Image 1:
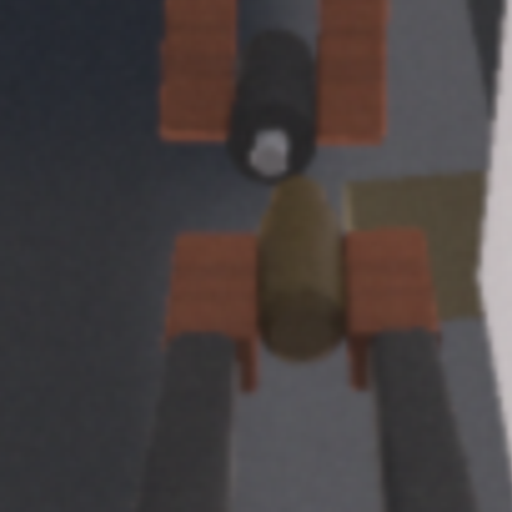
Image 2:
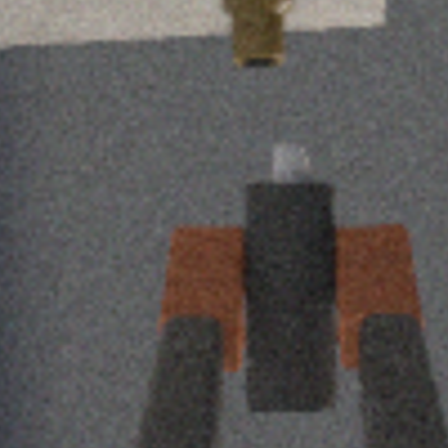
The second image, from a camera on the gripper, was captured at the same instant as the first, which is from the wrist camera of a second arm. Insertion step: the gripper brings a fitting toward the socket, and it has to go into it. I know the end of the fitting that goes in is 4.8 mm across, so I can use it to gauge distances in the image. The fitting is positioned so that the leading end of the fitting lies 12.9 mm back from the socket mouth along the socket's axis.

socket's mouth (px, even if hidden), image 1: [299, 200]
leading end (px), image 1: [270, 160]
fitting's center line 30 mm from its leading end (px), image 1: [275, 82]
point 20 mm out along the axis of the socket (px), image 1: [298, 138]
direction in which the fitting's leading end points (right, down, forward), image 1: [0.01, 0.39, -0.92]
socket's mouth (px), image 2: [258, 62]
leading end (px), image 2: [289, 147]
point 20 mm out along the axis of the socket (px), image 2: [262, 196]
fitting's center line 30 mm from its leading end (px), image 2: [291, 353]
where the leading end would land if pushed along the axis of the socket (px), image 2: [286, 62]
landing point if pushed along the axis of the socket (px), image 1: [269, 201]
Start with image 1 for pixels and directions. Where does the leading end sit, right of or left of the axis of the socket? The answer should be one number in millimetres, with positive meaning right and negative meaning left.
-4.1
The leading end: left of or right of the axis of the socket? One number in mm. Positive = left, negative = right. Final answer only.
+4.1
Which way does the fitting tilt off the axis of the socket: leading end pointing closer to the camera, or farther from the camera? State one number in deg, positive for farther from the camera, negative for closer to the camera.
-1
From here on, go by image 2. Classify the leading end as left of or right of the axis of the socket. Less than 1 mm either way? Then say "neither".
right
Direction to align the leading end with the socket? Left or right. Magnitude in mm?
left, 4.1 mm
